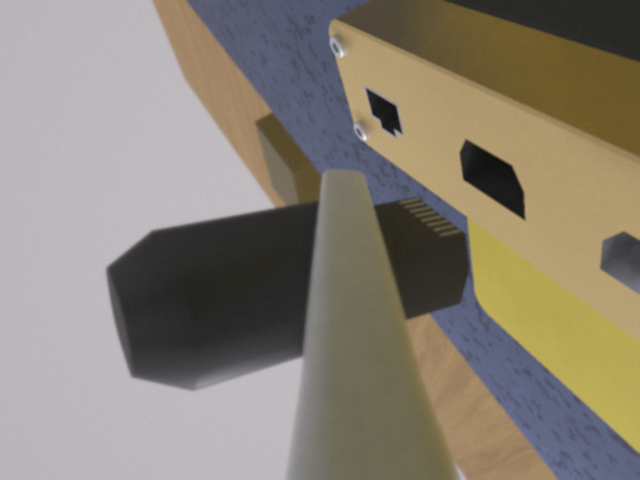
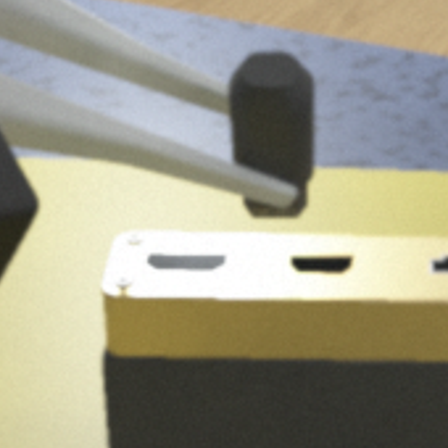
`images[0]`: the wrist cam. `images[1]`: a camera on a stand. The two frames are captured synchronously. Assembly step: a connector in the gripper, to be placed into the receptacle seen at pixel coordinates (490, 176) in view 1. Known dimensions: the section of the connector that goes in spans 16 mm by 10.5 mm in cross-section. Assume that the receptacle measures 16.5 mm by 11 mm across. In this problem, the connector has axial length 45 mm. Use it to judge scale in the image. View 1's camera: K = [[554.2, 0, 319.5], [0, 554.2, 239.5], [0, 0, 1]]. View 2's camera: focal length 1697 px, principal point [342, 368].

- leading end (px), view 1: [434, 244]
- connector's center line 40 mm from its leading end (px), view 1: [165, 310]
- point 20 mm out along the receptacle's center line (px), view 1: [397, 233]
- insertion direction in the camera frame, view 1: [0.84, -0.51, 0.18]
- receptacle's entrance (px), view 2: [321, 264]
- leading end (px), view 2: [275, 202]
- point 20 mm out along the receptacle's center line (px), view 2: [321, 192]
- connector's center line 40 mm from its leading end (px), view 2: [271, 85]
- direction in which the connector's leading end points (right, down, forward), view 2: [-0.01, 0.57, 0.82]
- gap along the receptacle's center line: 20 mm
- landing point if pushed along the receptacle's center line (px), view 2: [276, 273]
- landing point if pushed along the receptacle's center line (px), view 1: [536, 179]
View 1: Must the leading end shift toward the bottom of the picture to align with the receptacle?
no
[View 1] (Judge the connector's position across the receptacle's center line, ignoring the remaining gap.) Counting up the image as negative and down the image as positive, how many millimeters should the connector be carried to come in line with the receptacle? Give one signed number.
-4 mm
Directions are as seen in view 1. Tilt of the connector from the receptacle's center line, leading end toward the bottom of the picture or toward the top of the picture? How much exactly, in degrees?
down, 16°
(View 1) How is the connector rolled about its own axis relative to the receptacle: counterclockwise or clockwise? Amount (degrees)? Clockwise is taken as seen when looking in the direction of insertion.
counterclockwise, 1°
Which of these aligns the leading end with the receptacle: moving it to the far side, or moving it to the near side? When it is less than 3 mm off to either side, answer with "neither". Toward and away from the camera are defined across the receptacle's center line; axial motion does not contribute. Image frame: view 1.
far side
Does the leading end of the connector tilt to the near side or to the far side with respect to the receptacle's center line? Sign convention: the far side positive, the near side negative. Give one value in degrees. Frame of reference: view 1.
18
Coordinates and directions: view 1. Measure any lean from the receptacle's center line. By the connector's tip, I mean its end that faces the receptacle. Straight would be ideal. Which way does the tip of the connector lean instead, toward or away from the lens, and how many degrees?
Away from the lens, 18°
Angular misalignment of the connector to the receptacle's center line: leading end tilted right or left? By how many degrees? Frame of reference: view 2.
right, 1°
